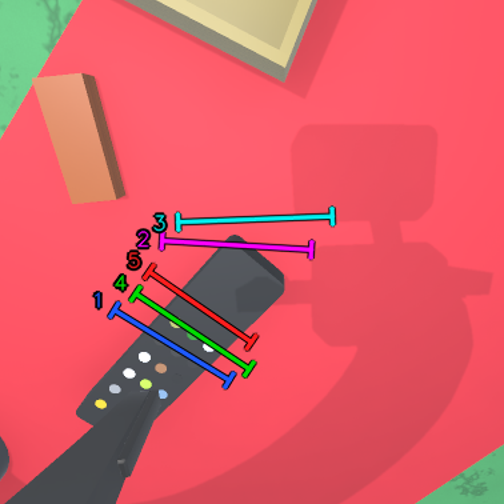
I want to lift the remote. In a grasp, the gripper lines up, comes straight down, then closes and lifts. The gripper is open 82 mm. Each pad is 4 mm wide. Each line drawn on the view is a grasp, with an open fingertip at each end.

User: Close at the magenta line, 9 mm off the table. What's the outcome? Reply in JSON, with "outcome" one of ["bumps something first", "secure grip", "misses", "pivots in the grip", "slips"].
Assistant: {"outcome": "slips"}
